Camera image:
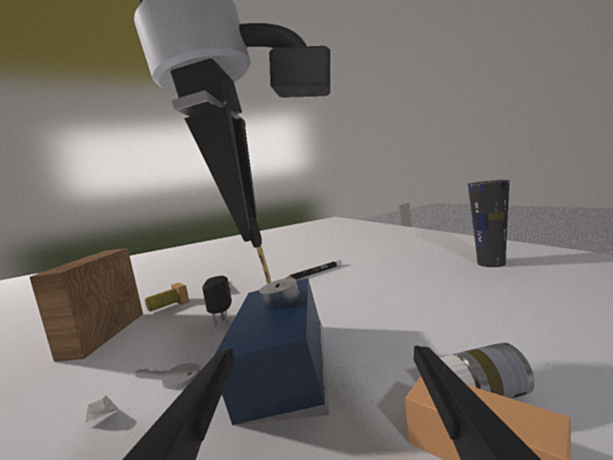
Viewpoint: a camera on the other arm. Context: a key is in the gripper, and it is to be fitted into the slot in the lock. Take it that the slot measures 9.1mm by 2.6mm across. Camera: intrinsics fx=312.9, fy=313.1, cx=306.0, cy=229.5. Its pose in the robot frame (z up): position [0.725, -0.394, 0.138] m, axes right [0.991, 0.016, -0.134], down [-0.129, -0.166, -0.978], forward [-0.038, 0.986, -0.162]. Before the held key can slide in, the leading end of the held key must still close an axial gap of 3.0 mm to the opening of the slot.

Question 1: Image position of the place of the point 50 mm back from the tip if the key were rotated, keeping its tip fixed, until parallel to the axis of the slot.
(251,221)
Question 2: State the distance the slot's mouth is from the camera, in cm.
24.9 cm
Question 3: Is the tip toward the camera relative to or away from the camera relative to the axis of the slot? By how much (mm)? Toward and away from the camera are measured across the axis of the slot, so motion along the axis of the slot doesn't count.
Can't tell exactly from this view: somewhere between 6.0 mm toward and 5.0 mm away. A closer look or another angle would help.
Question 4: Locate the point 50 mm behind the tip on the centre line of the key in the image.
(251,221)
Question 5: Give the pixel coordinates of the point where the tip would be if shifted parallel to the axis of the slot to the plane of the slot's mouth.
(270,286)
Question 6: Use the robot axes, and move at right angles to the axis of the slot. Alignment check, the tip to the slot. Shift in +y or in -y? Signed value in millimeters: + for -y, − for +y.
2.2
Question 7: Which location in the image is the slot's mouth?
(277,285)
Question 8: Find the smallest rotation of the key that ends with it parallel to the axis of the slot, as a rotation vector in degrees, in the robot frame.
[0, 0, 0]
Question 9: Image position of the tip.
(269,282)
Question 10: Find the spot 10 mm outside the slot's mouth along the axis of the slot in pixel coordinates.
(274,273)
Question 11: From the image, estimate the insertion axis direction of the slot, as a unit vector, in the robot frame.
[0.12, 0.00, -0.99]
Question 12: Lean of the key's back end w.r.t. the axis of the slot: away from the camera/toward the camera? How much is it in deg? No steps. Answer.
0.0°
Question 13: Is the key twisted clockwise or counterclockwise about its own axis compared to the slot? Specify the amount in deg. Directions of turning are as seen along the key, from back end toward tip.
Can't tell exactly from this view: probably between 24.0° clockwise and 17.0° counterclockwise. I'd look again from closer, or from another side.
